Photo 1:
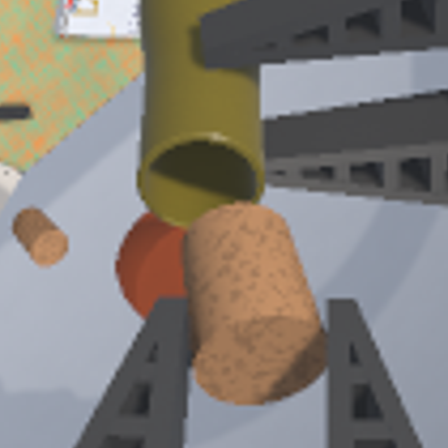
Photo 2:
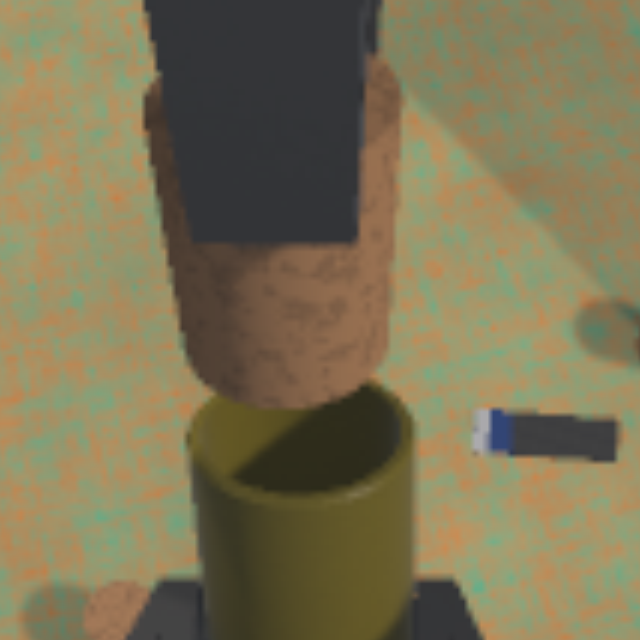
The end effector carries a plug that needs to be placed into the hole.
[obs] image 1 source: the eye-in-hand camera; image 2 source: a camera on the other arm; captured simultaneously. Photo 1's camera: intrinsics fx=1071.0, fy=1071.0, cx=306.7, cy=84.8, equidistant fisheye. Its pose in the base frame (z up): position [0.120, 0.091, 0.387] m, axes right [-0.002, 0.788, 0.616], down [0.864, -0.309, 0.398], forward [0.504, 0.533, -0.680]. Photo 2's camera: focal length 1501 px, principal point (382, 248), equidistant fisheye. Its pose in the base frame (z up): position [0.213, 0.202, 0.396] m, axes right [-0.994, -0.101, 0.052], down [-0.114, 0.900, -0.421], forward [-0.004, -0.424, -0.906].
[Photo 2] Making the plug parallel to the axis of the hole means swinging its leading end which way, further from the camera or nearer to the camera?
Nearer

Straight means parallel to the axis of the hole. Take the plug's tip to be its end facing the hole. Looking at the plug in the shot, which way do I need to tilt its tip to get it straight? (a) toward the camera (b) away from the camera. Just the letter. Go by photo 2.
a
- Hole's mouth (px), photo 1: (200, 185)
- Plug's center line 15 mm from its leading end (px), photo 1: (252, 319)
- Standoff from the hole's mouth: 13.4 mm
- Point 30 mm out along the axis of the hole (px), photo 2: (288, 123)
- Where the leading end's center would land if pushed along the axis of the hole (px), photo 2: (292, 466)

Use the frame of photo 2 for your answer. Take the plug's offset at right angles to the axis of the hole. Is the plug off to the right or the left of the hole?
It's off to the left.

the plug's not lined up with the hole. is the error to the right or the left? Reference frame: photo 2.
to the left
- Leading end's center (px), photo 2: (286, 338)
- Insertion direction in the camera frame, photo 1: [-0.07, -0.59, 0.80]
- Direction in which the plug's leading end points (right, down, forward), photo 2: [0.00, 0.78, 0.62]
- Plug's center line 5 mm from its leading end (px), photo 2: (283, 290)
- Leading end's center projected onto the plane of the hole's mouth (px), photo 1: (234, 184)
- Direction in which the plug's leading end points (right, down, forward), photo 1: [-0.20, -0.57, 0.79]

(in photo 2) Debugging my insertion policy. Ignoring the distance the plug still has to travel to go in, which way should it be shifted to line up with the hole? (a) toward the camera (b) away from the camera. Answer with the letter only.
b

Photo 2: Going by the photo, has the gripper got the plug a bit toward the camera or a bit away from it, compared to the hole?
A bit toward the camera, 5.1 mm.
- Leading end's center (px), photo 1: (236, 244)
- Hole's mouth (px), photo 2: (300, 429)

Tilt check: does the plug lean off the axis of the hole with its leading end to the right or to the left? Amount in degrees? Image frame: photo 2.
1 degree right
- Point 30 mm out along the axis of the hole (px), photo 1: (200, 330)
